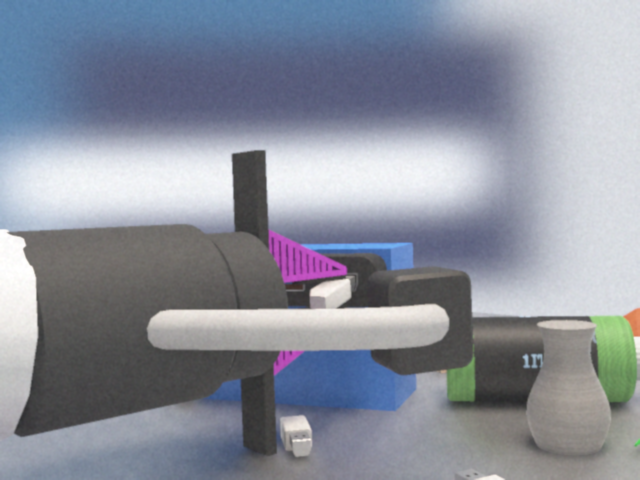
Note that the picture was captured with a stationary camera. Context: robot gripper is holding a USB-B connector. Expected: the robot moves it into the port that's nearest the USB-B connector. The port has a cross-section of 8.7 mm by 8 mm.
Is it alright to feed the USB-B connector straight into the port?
Not yet. Swing the USB-B connector's rear end 6.2 degrees up in the image and 5.1 degrees closer to the camera, pivoting on its tip. Then push it straight in.
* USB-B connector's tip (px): (348, 282)
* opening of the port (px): (348, 282)
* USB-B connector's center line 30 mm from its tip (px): (325, 297)
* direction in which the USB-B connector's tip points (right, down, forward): [0.38, -0.19, 0.90]
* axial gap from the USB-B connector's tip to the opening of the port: 0.7 mm
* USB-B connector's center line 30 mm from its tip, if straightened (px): (327, 289)
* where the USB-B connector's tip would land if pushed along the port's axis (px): (348, 282)
